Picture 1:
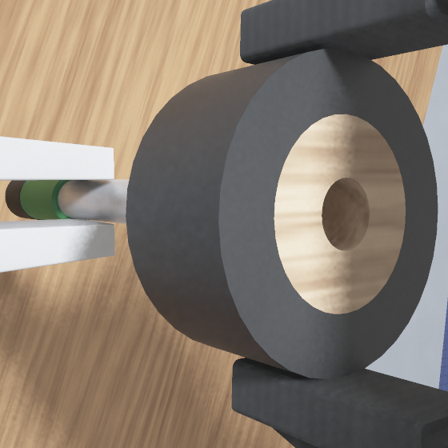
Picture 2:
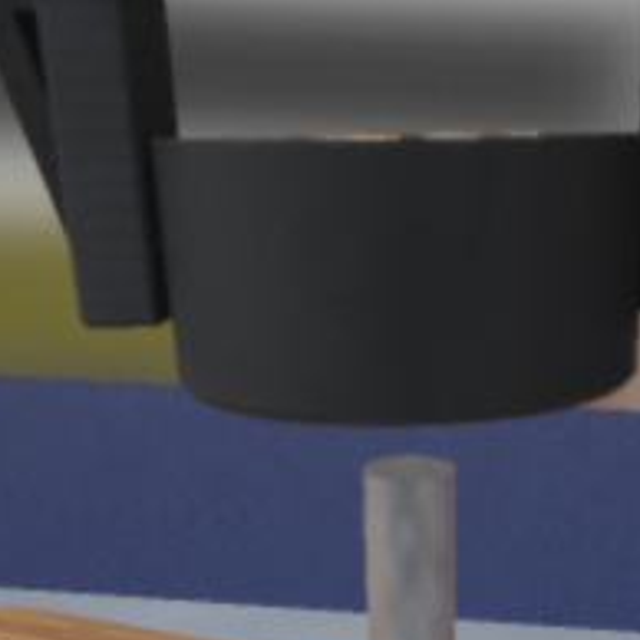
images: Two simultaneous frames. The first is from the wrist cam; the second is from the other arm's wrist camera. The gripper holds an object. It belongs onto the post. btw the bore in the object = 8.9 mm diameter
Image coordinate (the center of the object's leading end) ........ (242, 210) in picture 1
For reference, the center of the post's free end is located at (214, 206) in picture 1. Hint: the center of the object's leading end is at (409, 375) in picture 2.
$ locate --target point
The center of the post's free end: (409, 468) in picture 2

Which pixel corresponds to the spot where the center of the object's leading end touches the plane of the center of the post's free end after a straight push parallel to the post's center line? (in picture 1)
(205, 208)

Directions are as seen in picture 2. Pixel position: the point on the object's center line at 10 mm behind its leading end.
(405, 256)

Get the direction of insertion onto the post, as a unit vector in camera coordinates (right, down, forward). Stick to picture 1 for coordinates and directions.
[-0.63, -0.04, 0.78]

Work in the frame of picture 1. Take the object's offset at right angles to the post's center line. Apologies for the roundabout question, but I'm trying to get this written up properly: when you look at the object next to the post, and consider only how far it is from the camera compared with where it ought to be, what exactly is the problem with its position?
It's too close to the camera

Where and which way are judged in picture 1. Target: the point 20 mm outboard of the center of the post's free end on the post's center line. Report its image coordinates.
(306, 211)

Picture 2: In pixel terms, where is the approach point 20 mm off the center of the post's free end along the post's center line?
(405, 241)

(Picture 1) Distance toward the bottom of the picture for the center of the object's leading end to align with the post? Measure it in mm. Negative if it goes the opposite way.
-0.3

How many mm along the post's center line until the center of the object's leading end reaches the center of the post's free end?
8.9 mm

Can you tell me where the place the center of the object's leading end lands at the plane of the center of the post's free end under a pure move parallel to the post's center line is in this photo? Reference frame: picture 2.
(411, 473)

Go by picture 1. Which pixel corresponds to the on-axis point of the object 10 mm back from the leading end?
(291, 212)

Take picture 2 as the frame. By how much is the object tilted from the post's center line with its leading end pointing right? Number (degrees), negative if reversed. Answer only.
+1

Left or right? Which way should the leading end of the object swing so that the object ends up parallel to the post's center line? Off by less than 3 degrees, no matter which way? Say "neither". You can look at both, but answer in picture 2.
neither
